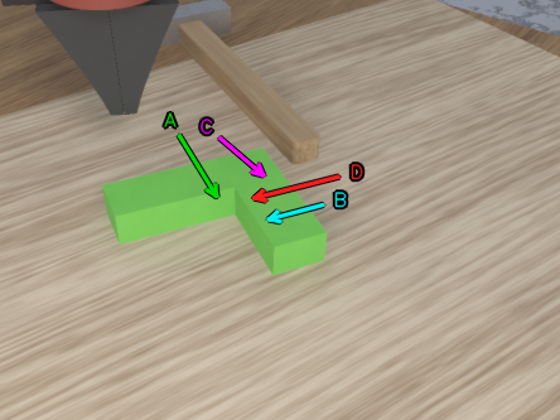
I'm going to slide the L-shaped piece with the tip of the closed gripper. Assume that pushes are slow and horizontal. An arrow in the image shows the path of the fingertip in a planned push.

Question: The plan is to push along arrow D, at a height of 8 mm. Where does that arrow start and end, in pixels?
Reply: From [338, 176] to [254, 198]

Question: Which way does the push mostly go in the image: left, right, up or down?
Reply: left

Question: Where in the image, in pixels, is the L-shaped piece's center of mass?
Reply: [223, 204]

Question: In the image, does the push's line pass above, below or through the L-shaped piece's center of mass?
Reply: Through it

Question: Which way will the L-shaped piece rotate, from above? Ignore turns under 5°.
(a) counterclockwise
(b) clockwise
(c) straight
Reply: c
